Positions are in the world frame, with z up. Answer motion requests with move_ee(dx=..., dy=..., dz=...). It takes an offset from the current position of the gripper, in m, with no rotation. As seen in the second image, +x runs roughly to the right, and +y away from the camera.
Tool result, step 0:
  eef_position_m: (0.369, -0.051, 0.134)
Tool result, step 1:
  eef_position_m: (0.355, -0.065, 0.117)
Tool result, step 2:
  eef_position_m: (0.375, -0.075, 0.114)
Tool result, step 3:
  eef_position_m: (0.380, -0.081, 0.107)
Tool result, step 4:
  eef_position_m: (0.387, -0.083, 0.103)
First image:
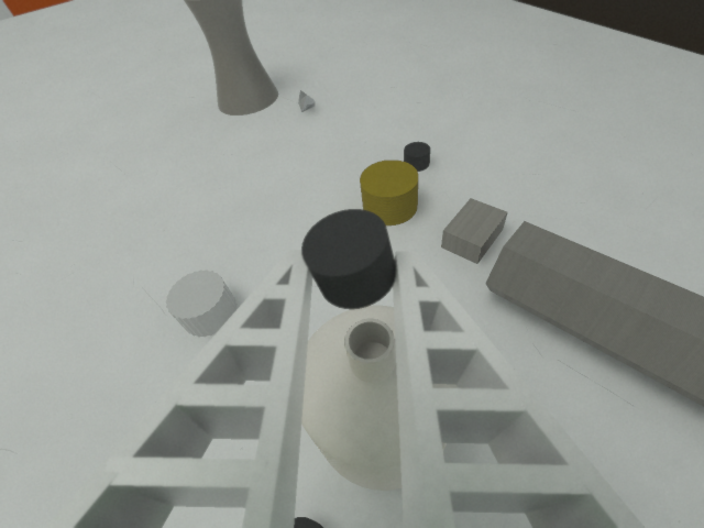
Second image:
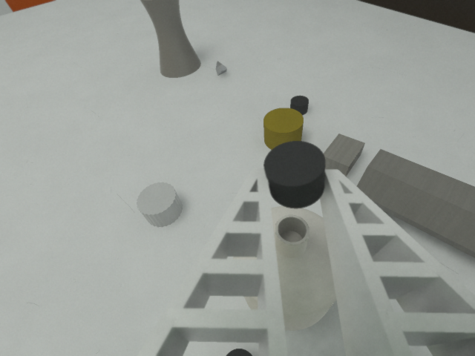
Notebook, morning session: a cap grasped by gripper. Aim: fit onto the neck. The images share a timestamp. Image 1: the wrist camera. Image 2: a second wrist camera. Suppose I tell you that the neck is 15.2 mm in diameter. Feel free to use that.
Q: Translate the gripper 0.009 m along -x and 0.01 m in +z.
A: move_ee(dx=-0.009, dy=0.000, dz=0.010)
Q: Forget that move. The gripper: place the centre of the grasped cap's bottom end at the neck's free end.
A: move_ee(dx=0.000, dy=0.000, dz=-0.032)
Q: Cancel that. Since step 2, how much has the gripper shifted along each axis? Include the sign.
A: (0.012, -0.008, -0.011)
